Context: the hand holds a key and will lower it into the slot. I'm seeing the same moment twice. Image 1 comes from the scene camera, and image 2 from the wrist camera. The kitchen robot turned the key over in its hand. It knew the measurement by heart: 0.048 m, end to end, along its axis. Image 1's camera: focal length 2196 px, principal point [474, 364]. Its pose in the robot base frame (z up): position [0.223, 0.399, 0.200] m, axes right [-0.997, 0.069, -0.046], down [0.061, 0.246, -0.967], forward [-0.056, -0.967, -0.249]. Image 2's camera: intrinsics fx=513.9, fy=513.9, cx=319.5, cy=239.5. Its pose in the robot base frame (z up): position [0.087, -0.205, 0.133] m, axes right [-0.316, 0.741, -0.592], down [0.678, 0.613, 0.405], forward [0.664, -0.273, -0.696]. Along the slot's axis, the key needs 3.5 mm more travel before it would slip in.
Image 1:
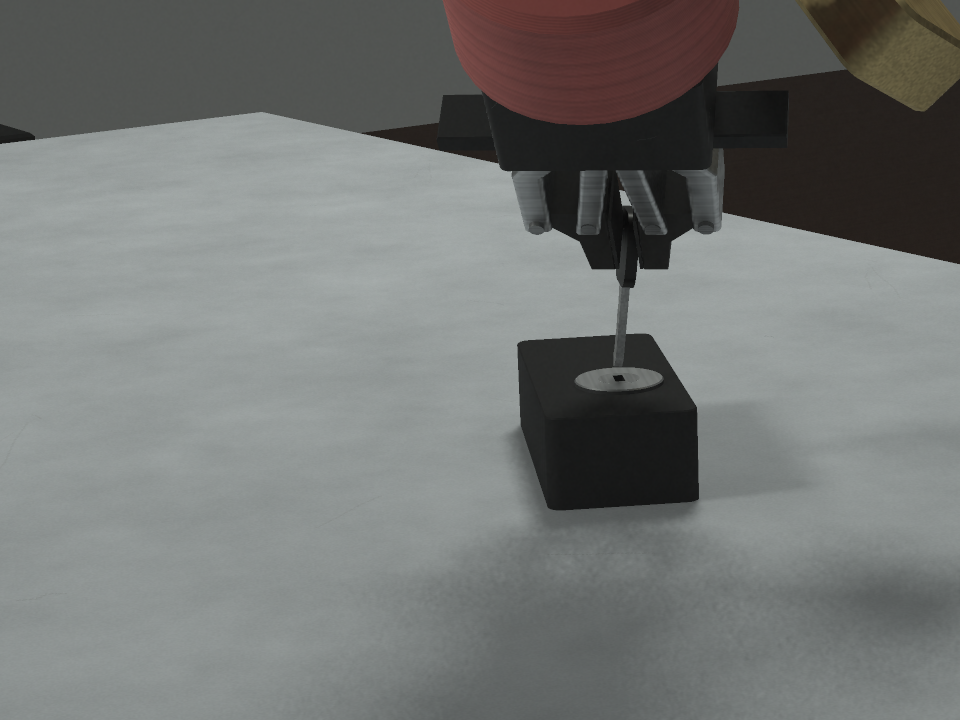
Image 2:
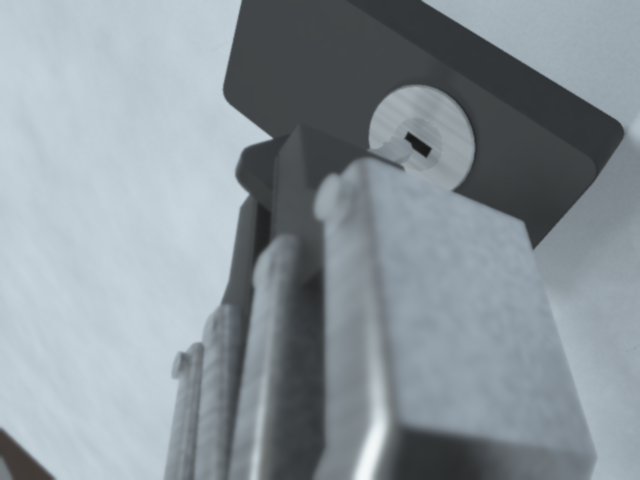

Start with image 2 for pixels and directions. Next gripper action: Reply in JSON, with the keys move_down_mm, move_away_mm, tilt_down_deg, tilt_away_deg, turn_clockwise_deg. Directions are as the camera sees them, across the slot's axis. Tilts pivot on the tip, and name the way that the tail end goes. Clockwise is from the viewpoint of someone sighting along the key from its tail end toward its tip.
{"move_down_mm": 1.3, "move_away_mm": -0.8, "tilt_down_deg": 3, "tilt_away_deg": 6, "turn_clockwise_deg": -1}

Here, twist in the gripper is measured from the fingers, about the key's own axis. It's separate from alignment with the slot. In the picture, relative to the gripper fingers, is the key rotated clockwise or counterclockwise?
It's rotated counterclockwise.

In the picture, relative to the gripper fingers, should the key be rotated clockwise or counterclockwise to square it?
It should be rotated clockwise.
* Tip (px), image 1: [617, 365]
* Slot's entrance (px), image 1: [618, 378]
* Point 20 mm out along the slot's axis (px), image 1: [616, 313]
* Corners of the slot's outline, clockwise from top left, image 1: [612, 375], [622, 375], [625, 381], [615, 381]
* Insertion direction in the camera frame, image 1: [0.05, 0.97, 0.25]
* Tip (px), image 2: [404, 145]
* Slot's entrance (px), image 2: [417, 144]
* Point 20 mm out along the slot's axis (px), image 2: [371, 172]
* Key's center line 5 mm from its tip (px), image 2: [395, 149]
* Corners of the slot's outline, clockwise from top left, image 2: [408, 131], [432, 148], [426, 158], [402, 141]
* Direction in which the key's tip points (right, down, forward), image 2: [0.55, -0.33, 0.77]
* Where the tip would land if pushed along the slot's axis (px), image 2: [411, 141]
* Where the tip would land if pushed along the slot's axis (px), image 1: [617, 377]
